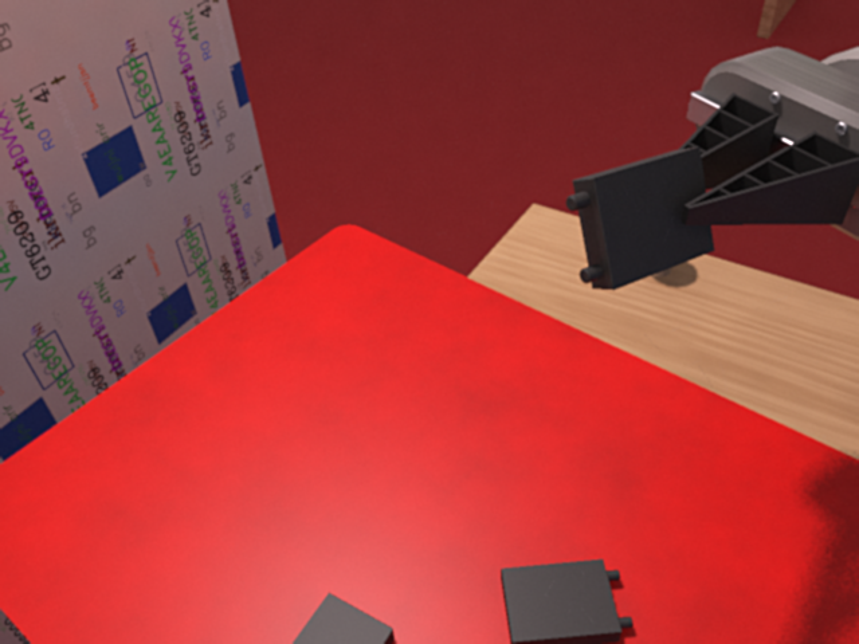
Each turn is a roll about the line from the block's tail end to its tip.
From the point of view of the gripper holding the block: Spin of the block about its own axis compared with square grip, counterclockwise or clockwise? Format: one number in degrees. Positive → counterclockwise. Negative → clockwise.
-30

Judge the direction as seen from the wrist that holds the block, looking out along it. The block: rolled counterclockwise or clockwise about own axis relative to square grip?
clockwise
